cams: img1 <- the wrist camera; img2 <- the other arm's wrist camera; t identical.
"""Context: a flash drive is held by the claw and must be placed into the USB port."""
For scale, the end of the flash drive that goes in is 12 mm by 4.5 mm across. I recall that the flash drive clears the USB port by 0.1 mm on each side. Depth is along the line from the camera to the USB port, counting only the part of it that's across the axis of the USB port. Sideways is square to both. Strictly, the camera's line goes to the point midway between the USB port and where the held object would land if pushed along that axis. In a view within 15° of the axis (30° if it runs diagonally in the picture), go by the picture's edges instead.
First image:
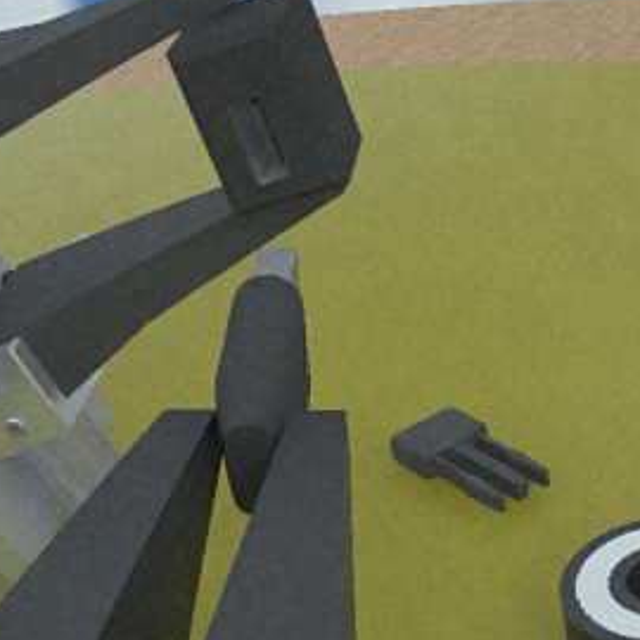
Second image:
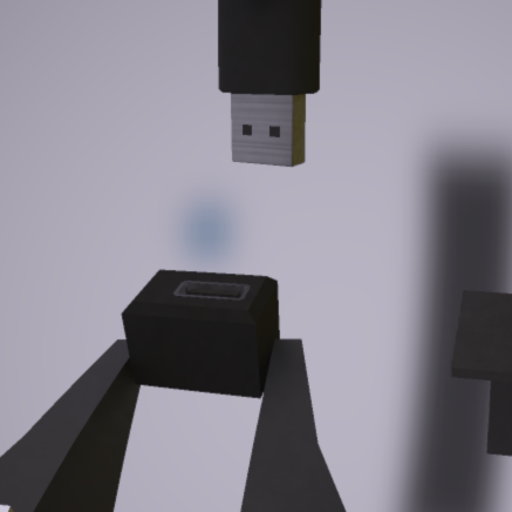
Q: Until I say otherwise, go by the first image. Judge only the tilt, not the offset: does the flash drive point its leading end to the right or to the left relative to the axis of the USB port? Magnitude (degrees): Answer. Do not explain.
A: Left, 4°

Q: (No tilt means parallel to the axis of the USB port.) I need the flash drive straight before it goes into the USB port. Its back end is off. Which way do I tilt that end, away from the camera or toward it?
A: Away from the camera.

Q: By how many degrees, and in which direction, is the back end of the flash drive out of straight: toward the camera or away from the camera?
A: 3°, toward the camera

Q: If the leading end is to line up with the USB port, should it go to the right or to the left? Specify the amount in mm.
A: Left, 9.6 mm

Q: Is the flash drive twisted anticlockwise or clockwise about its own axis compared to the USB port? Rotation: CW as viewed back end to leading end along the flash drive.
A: Clockwise

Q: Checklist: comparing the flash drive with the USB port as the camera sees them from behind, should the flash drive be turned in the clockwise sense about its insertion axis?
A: No

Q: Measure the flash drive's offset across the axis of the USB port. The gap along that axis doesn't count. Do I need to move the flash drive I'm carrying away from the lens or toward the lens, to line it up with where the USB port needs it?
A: I need to move it toward the lens.

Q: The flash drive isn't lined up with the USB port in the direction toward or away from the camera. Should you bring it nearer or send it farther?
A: Nearer

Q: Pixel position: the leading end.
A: (281, 291)

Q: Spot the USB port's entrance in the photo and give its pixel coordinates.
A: (258, 141)

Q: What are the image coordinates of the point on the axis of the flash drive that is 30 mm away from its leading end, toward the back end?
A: (258, 438)

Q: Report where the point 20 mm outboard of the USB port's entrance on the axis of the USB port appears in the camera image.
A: (227, 209)

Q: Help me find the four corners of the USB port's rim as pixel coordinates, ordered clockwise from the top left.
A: (225, 106), (258, 95), (290, 176), (258, 185)

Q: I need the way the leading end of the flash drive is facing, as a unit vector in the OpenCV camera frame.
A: [-0.12, -0.59, 0.80]

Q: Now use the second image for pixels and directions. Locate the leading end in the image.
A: (268, 162)

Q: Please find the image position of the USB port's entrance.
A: (211, 290)

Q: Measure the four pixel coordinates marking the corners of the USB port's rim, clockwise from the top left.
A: (185, 282), (247, 286), (240, 298), (176, 294)

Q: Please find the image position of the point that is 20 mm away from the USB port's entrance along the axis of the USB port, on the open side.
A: (203, 186)

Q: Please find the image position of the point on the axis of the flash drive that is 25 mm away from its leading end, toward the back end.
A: (268, 14)

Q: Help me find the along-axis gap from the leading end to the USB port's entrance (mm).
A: 23.5 mm

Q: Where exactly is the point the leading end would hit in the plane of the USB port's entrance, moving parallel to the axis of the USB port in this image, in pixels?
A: (272, 285)

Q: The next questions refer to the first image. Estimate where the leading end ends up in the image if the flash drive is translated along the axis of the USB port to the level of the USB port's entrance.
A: (310, 203)

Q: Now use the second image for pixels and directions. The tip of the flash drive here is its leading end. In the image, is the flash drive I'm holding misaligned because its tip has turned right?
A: No

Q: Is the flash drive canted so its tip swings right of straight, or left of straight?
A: Left

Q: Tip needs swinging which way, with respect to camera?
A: Away from the camera.

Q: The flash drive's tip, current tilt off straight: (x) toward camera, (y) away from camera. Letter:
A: x
